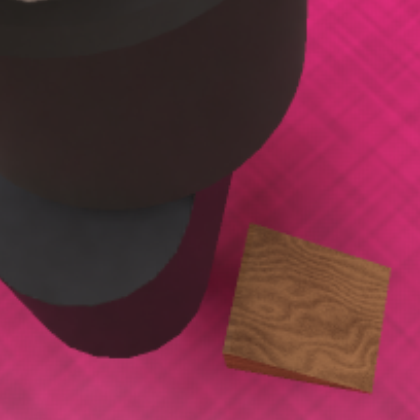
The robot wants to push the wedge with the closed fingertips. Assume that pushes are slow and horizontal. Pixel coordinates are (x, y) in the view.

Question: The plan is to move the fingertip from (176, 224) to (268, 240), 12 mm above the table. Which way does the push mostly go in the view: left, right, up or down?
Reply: right

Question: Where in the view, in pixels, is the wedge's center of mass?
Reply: (291, 308)

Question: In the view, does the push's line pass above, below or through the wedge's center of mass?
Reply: Above it

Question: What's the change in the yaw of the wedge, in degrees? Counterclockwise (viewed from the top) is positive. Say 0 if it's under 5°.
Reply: -16
